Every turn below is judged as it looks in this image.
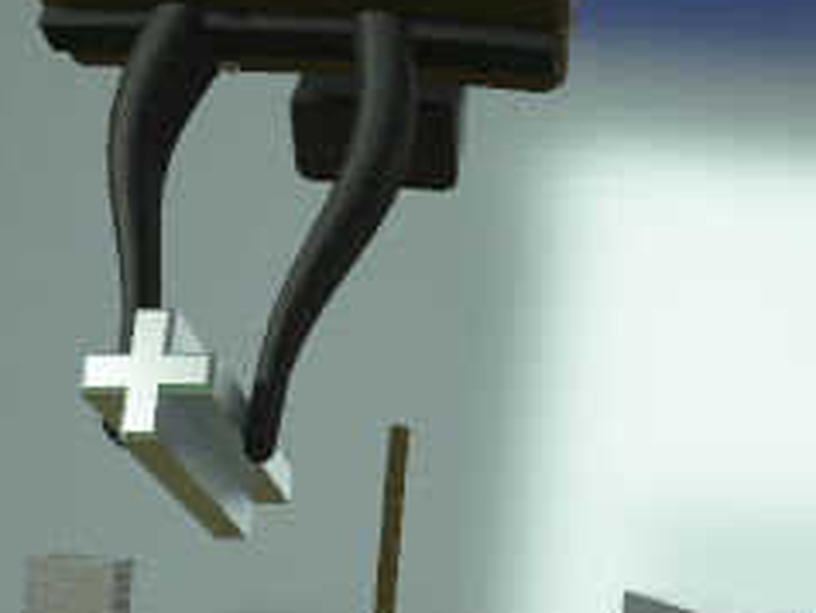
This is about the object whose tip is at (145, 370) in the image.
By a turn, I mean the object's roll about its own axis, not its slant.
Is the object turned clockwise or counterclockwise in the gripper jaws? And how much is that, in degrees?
6 degrees counterclockwise

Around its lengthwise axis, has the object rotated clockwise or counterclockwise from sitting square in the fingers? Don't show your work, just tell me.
counterclockwise
